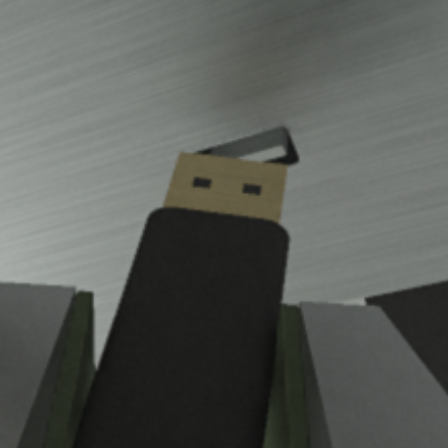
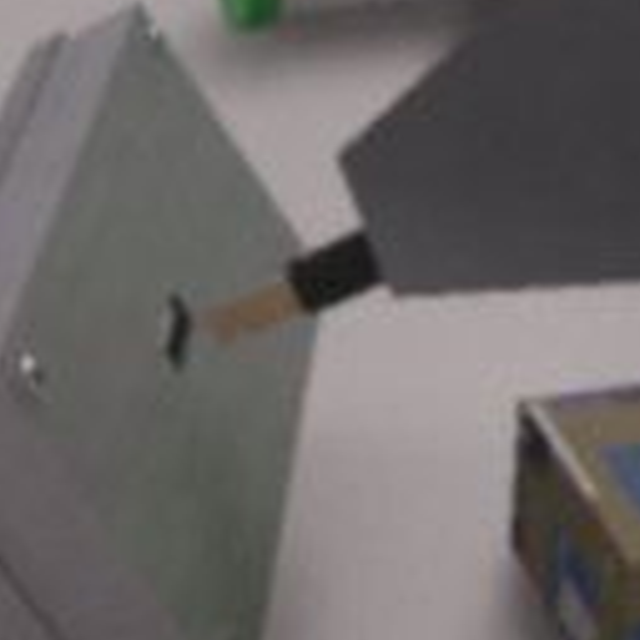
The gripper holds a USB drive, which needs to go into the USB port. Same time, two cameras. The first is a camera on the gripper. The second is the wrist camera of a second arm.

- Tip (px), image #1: [232, 174]
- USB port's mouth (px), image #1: [242, 158]
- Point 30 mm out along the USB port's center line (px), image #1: [206, 334]
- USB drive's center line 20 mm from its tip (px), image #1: [205, 290]
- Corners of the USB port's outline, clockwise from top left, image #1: [184, 154], [286, 124], [301, 162], [201, 189]
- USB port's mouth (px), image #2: [175, 330]
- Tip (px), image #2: [228, 323]
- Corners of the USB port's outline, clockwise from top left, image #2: [171, 289], [193, 320], [179, 372], [156, 340]
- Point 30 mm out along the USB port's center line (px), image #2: [378, 231]
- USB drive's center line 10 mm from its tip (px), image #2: [296, 292]
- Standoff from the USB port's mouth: 6.7 mm
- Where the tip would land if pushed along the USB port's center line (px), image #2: [184, 345]
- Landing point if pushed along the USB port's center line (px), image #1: [238, 142]
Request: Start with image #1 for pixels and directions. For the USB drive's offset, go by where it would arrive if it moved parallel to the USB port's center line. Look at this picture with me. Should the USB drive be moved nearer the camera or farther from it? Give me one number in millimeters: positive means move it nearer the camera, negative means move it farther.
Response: -2.1 mm
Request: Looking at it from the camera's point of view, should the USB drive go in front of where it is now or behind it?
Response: behind
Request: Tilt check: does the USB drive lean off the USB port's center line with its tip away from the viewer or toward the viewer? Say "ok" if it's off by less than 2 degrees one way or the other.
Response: ok
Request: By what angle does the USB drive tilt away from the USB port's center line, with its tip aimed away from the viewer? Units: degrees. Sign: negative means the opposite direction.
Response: 1
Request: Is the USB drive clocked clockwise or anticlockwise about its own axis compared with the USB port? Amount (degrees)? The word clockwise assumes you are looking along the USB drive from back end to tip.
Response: 26 degrees clockwise
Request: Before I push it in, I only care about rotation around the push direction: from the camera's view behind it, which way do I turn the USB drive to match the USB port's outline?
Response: Counterclockwise
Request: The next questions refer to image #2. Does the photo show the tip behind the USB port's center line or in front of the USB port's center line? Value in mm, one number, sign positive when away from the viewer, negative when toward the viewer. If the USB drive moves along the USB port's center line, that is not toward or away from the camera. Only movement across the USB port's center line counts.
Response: 0.5
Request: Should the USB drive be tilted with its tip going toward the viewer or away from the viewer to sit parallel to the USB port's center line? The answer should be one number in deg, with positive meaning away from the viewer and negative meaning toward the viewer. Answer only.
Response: 0
